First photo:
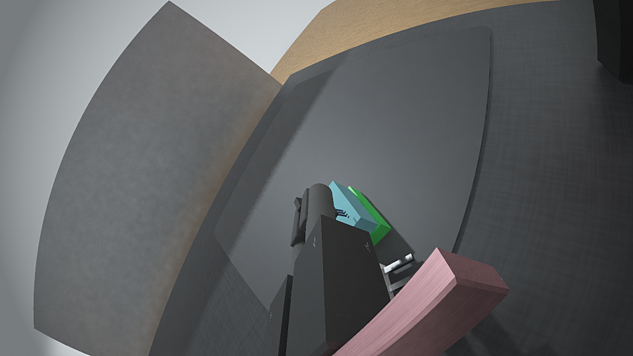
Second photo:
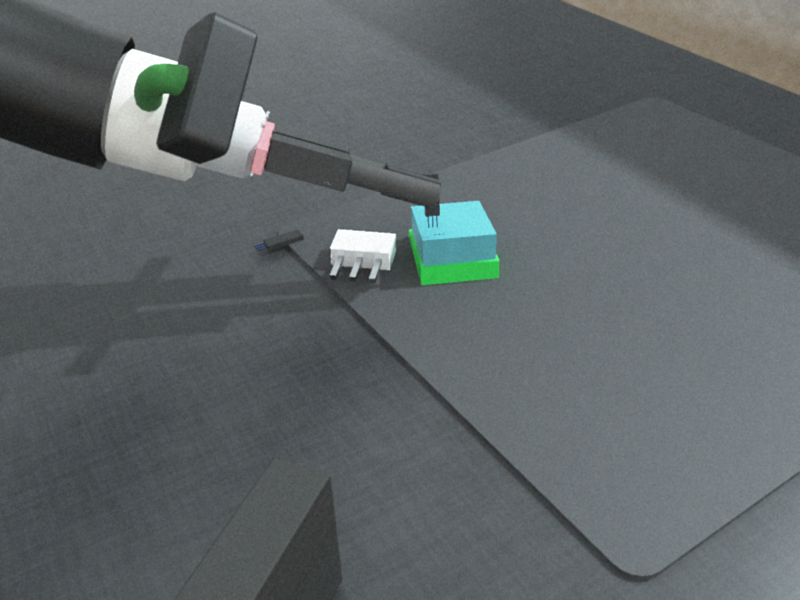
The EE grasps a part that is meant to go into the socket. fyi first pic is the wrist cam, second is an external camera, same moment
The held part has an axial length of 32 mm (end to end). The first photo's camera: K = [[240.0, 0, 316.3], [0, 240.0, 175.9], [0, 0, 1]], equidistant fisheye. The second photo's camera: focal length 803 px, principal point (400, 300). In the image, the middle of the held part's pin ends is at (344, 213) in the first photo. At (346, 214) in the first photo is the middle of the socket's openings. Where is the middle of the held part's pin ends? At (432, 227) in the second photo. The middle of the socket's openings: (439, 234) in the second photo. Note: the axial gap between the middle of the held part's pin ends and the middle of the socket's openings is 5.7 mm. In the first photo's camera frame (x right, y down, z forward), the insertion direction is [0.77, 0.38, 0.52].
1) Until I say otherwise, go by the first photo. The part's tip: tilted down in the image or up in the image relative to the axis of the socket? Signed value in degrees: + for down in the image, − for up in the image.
-9
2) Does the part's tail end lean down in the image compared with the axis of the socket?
Yes
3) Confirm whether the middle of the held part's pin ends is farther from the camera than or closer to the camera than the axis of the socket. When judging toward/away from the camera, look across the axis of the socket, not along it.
Closer
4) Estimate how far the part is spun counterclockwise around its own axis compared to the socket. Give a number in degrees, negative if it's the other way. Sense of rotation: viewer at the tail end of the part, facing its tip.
0
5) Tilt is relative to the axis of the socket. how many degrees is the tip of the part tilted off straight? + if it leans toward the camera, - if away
+4°
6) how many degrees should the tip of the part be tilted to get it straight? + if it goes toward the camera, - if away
-4°
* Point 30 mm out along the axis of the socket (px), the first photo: (309, 199)
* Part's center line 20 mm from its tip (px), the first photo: (316, 208)
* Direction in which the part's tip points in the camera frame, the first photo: [0.85, 0.23, 0.47]
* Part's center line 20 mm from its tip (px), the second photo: (431, 194)
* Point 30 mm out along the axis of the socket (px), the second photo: (438, 187)
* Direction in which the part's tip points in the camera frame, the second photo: [0.06, 0.94, 0.35]
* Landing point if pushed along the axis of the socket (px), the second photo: (433, 236)
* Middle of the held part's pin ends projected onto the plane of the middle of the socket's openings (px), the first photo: (351, 216)
